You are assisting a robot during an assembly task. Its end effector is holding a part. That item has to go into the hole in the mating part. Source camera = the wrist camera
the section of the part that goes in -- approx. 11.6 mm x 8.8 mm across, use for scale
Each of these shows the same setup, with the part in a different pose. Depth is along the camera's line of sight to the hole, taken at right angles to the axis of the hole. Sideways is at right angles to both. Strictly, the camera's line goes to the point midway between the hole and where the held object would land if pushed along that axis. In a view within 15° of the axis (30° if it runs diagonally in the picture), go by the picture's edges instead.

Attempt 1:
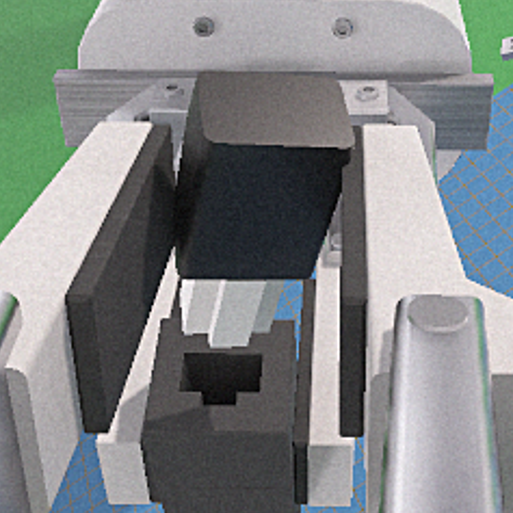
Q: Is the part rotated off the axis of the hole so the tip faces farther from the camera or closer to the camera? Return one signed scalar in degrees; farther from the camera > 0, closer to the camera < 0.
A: +3.5

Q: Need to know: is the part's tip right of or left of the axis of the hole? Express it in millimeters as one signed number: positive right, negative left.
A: +1.6

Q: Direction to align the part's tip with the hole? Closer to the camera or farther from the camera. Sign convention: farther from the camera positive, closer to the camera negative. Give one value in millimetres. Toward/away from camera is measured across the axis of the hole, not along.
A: -0.2
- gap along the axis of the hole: 13.7 mm

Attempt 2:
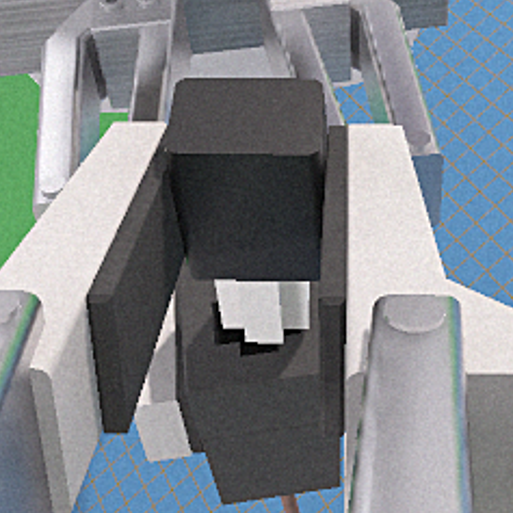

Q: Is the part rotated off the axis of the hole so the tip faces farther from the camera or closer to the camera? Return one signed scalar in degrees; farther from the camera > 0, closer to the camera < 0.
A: -3.5

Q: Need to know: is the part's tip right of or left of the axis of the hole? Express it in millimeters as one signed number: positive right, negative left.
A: +1.8

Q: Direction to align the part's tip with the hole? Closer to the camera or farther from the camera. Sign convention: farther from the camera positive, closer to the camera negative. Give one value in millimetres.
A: -0.5
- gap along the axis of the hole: 1.0 mm

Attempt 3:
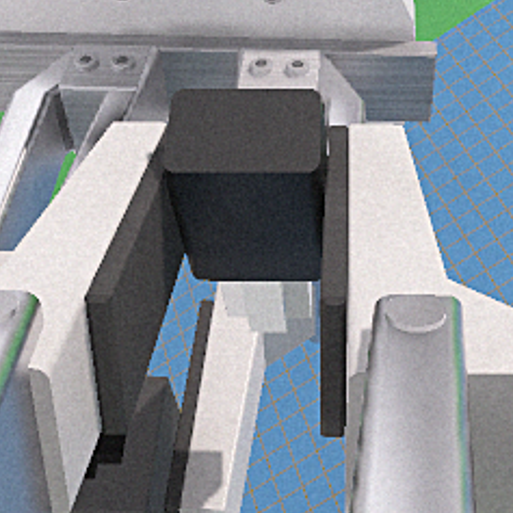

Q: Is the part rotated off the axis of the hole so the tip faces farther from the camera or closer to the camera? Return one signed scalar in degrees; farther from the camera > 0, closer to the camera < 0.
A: +1.6

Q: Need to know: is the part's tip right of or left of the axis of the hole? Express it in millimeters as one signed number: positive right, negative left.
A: +30.5

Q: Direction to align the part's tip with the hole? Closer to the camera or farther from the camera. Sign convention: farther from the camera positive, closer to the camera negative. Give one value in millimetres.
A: -6.4
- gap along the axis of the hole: 10.0 mm

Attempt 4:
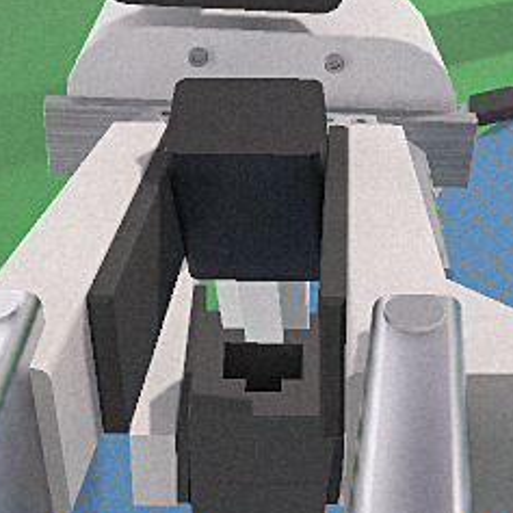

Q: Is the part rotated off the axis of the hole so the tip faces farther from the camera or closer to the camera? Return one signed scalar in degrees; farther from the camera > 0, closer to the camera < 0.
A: +10.2

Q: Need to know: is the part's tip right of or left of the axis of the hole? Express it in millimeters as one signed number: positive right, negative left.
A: +0.1

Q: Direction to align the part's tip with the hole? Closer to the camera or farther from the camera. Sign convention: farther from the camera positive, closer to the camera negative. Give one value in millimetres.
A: 0.0
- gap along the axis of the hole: 11.2 mm

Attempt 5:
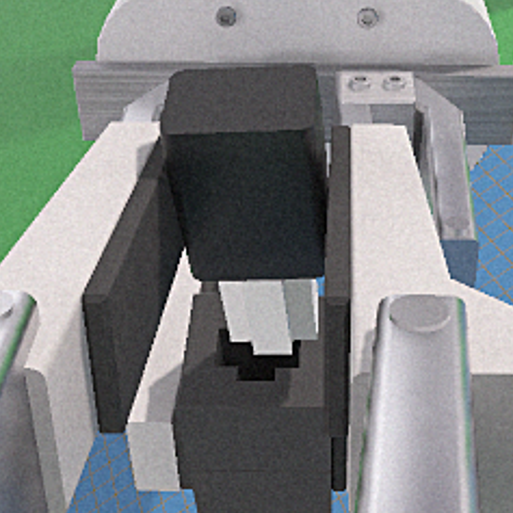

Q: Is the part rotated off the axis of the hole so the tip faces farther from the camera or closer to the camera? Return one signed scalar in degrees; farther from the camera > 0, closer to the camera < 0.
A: -0.8

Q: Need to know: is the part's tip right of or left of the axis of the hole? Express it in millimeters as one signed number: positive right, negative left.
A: +2.7
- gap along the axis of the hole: 5.6 mm

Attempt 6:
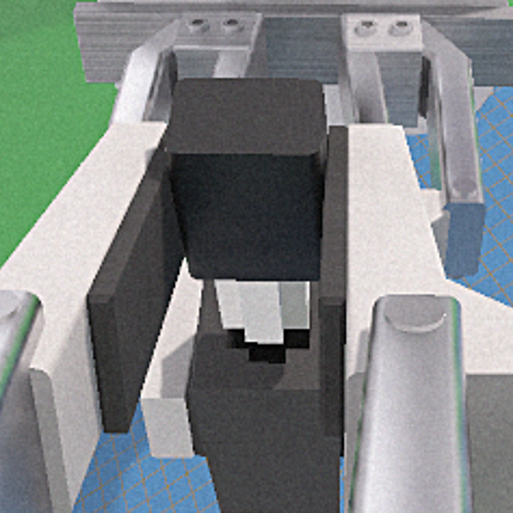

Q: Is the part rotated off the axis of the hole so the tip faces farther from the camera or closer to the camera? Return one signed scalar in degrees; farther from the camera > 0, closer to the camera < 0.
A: 0.0

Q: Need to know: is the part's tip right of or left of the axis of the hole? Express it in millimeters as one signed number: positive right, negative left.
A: 0.0

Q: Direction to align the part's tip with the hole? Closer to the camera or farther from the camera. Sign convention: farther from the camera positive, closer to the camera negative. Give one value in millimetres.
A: 0.0
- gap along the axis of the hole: 5.1 mm

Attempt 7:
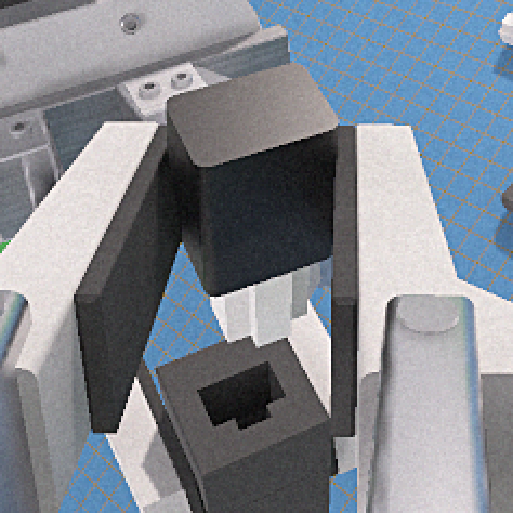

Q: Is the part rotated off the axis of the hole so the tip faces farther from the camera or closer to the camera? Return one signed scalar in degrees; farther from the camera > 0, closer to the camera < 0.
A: -0.4

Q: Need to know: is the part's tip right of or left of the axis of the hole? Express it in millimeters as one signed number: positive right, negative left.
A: +3.8

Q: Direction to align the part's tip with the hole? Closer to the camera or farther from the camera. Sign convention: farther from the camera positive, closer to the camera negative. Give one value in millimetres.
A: -2.3
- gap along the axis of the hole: 18.6 mm

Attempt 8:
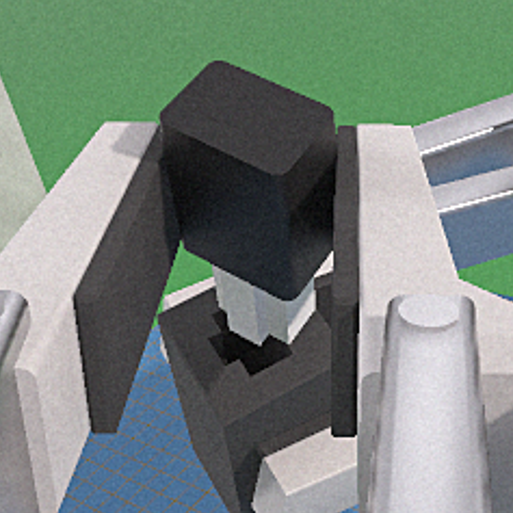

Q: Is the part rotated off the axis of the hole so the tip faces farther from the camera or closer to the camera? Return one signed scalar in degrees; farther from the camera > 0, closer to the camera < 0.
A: 0.0

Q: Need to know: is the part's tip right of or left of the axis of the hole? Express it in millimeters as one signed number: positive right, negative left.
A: +2.6

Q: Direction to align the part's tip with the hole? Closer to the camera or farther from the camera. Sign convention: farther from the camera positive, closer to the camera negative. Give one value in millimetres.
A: -1.0
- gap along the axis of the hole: 4.3 mm
